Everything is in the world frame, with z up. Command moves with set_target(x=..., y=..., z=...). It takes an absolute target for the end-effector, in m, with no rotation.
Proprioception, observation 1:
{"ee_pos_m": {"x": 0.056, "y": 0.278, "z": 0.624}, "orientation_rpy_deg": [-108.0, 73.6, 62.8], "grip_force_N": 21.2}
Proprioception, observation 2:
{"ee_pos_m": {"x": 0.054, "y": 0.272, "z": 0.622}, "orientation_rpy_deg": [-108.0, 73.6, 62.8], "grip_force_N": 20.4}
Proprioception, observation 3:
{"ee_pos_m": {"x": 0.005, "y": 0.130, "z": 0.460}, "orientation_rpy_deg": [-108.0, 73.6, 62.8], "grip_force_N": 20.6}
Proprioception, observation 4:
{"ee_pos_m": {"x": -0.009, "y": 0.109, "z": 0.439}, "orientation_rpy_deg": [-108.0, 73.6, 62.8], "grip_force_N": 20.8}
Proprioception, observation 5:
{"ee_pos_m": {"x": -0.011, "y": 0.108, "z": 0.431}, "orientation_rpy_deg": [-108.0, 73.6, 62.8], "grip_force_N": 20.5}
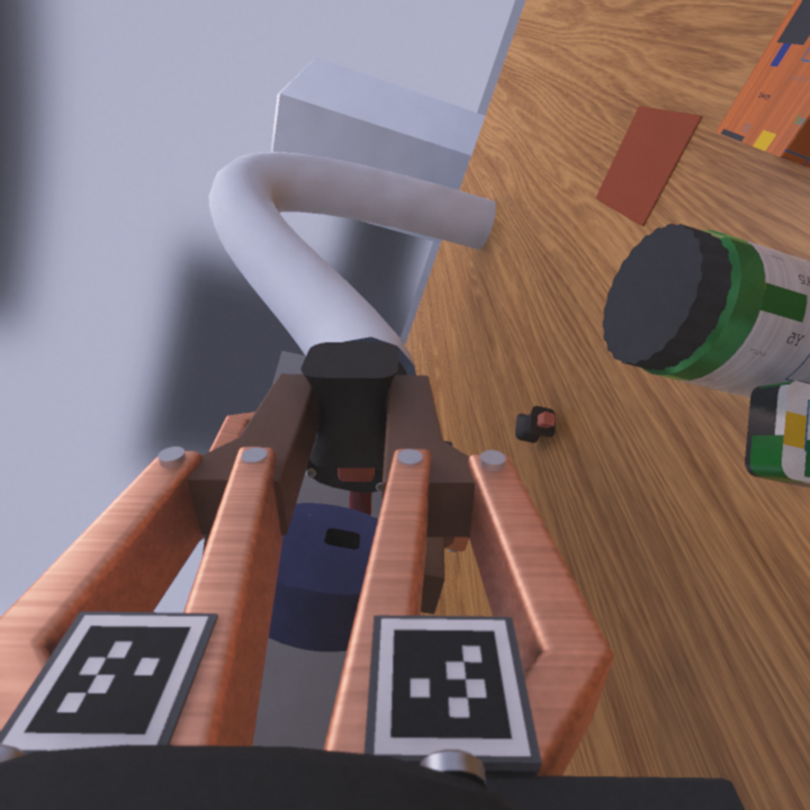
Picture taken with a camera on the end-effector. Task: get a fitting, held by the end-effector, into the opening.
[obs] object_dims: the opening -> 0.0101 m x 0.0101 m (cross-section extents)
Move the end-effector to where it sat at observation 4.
set_target(x=-0.009, y=0.109, z=0.439)
